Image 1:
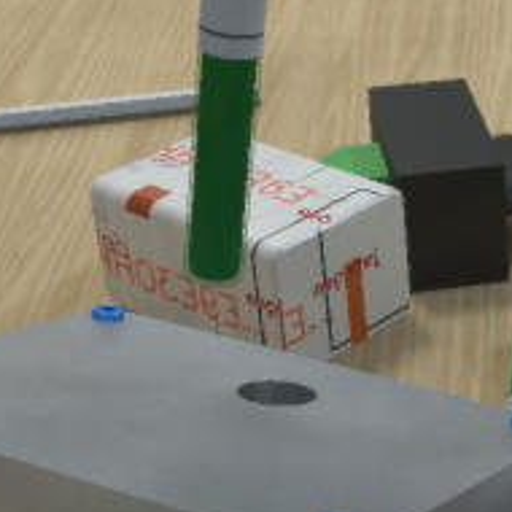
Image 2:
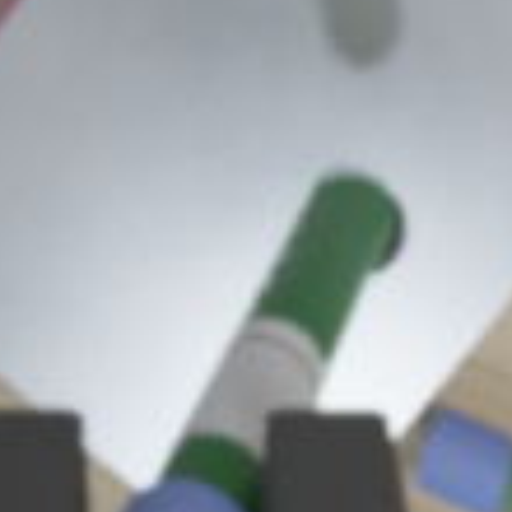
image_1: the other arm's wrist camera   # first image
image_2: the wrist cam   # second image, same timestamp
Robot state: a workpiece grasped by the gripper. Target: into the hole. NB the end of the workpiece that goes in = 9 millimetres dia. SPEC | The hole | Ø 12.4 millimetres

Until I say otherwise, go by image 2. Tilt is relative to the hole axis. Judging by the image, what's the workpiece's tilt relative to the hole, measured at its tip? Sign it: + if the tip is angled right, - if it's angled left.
10°
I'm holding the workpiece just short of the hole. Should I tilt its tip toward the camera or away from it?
Away from the camera.
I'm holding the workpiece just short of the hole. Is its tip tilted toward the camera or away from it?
Toward the camera.
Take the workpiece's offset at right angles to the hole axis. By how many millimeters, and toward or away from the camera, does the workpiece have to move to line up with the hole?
10.4 mm away from the camera.
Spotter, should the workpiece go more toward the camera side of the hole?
No
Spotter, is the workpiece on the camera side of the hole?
Yes
